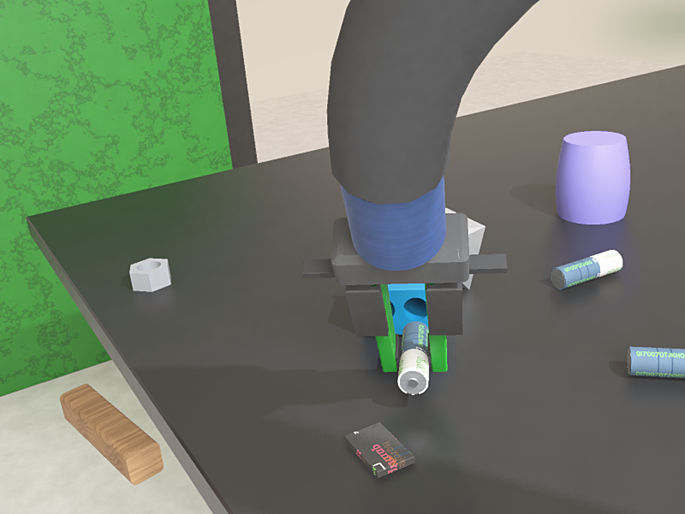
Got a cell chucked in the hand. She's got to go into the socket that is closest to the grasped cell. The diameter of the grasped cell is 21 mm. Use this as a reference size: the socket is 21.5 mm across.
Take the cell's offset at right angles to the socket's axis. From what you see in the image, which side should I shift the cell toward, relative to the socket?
The left
